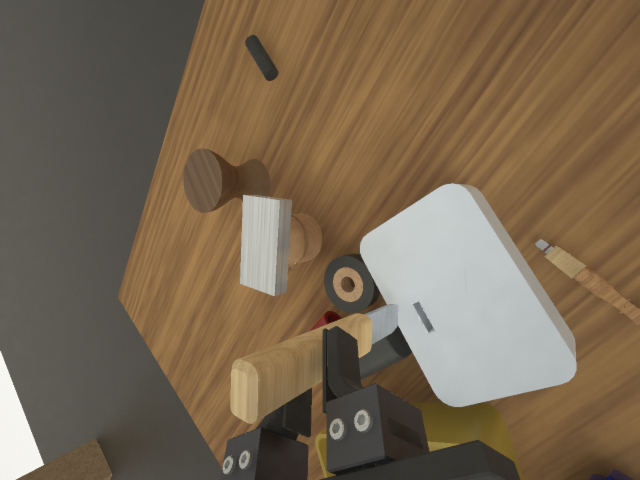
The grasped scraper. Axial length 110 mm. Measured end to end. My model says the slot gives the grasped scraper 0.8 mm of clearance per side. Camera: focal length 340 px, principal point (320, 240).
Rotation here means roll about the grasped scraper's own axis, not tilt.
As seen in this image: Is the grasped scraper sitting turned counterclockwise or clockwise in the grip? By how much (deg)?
33 degrees clockwise
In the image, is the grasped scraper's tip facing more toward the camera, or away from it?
away
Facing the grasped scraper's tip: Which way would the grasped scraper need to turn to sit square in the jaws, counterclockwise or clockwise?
clockwise
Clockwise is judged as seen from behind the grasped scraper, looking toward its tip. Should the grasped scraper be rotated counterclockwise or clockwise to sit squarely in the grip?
counterclockwise
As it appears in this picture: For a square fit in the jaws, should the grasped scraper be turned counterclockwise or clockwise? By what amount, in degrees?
33 degrees counterclockwise
